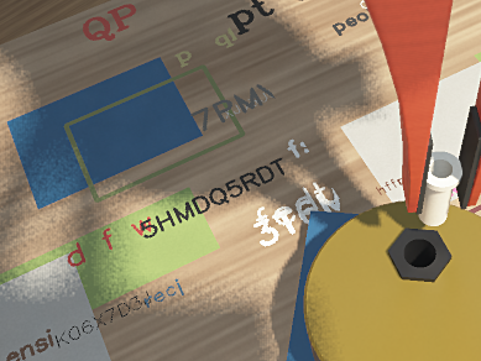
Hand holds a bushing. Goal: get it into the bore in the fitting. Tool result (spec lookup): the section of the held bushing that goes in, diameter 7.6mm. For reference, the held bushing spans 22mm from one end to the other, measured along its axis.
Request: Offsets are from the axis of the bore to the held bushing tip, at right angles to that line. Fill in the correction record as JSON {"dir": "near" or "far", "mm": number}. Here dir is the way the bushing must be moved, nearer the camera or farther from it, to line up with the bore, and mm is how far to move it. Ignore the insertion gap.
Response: {"dir": "near", "mm": 7.4}
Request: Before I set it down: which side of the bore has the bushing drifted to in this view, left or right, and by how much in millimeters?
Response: Right, 2.6 millimeters
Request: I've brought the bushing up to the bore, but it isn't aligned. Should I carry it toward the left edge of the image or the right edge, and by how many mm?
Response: The left edge, 2.6 mm
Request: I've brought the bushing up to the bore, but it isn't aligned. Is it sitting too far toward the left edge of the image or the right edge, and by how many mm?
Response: The right edge, 2.6 mm
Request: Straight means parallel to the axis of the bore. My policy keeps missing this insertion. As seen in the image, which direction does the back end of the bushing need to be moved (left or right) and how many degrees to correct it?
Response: Left, 3 degrees
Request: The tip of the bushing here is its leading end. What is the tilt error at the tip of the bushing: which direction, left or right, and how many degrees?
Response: Left, 3°
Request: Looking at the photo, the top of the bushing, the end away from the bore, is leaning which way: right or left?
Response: right
